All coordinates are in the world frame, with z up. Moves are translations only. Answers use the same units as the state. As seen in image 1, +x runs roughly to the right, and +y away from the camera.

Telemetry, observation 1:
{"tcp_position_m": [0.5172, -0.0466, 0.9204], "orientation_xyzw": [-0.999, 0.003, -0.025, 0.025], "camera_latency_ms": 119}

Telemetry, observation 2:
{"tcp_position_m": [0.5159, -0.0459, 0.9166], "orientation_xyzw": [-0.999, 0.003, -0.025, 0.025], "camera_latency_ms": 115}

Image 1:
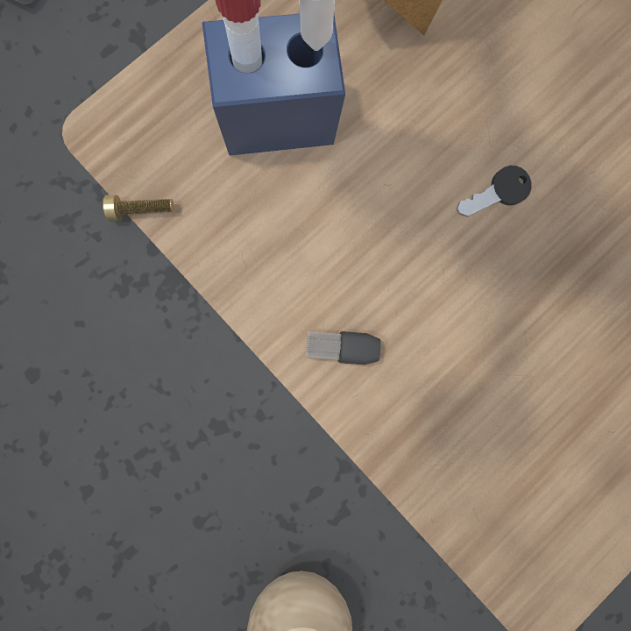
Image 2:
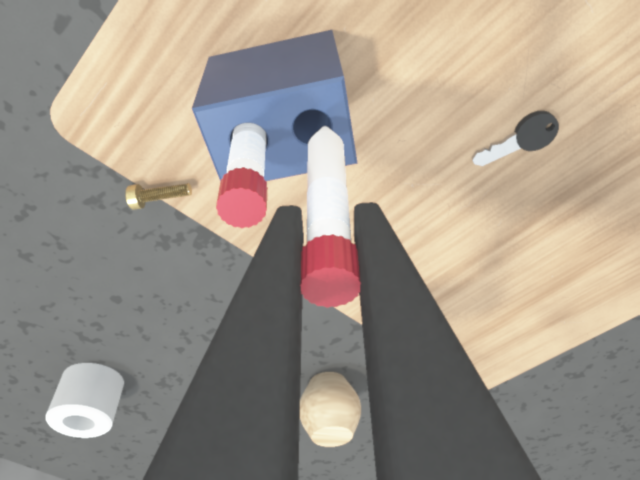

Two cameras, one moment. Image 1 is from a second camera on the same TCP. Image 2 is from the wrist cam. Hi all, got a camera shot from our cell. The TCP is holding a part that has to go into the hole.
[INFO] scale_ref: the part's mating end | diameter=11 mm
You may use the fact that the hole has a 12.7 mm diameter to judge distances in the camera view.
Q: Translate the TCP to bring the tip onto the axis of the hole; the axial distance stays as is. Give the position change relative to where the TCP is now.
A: [-0.0041, 0.0000, 0.0000]

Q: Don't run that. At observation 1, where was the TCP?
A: [0.5172, -0.0466, 0.9204]
